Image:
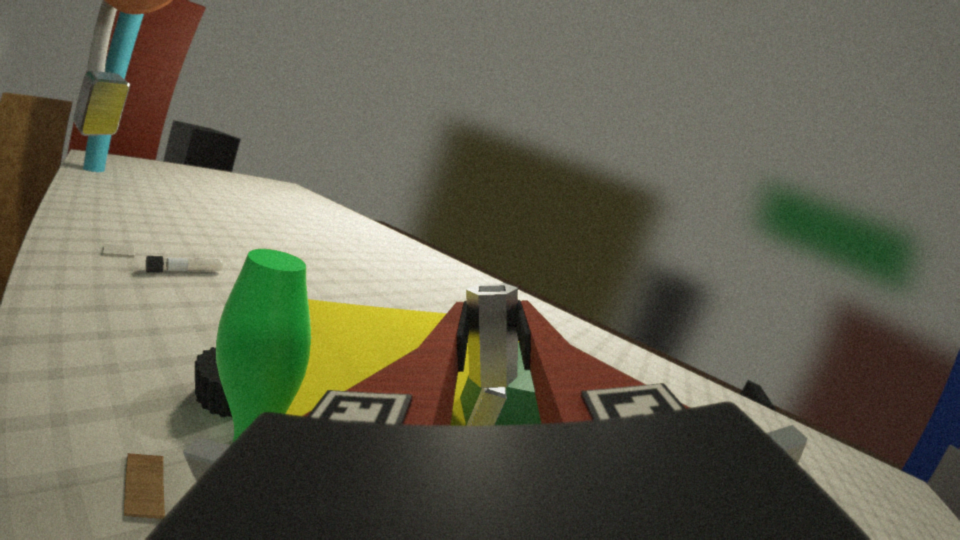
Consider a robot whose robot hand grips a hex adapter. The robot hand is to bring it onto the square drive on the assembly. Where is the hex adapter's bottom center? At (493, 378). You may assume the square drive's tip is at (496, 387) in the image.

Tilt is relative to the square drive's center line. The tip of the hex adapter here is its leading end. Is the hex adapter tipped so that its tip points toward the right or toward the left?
Its tip points toward the right.

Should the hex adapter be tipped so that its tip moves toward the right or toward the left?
Its tip should move toward the left.

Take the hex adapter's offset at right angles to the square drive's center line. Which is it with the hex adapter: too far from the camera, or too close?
Too close to the camera, 3.9 mm.

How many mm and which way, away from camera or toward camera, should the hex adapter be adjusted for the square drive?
3.9 mm away from the camera.
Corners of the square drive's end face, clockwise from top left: (487, 380), (505, 385), (506, 394), (487, 389)
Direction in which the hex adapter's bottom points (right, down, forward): [0.02, 0.98, 0.19]
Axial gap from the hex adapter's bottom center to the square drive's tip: 5.1 mm
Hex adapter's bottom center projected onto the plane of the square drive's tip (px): (488, 388)
